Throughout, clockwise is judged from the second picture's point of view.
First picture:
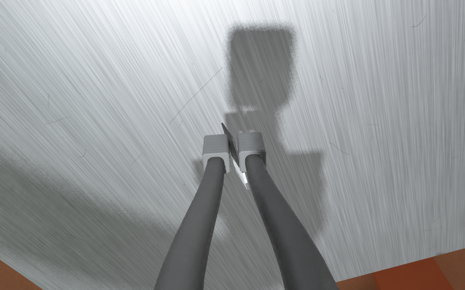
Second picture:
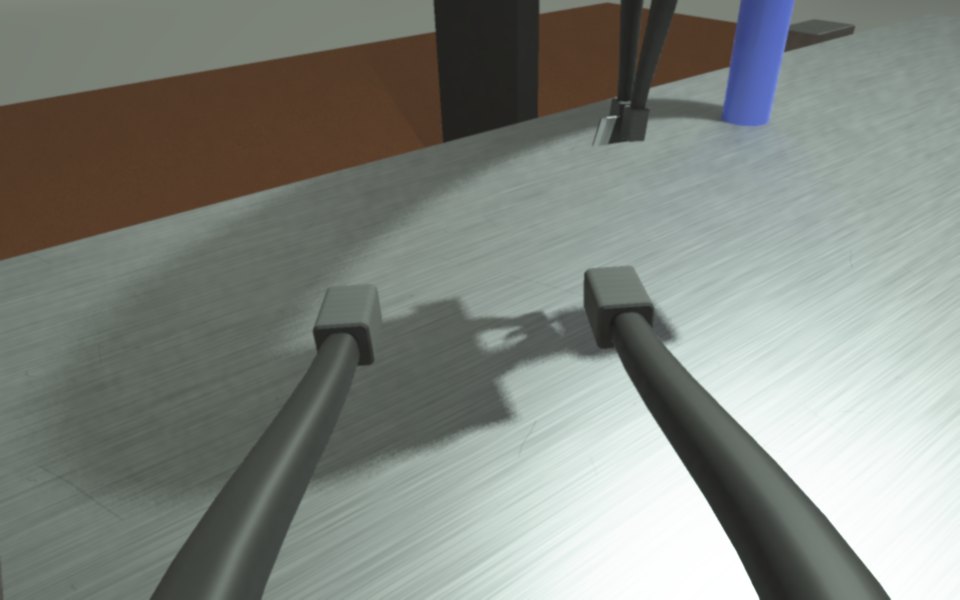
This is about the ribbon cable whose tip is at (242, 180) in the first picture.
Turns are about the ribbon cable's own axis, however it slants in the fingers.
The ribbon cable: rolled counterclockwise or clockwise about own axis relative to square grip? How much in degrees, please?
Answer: clockwise, 16°

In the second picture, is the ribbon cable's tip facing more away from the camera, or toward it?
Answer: toward
